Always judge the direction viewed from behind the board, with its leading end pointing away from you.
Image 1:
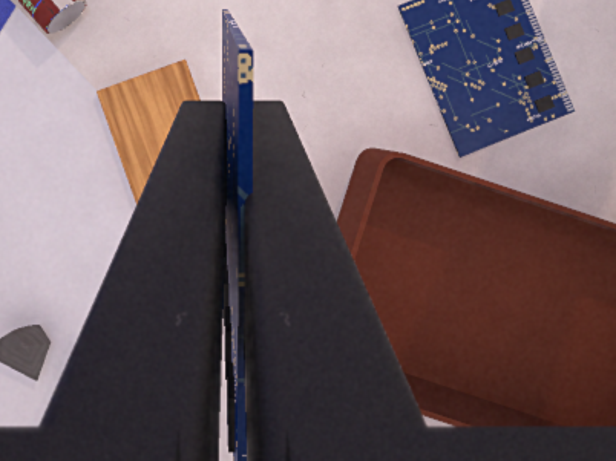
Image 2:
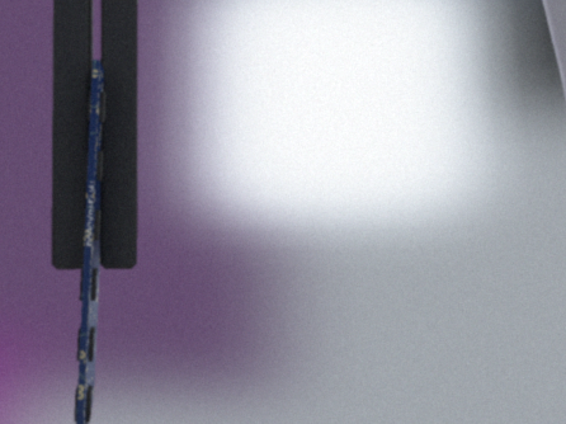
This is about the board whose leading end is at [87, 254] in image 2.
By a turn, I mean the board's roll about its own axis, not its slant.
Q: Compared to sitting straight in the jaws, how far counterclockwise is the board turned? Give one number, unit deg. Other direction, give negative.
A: 2
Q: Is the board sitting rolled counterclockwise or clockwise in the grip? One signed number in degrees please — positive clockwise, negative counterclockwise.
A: -2
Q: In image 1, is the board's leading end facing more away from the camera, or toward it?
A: away
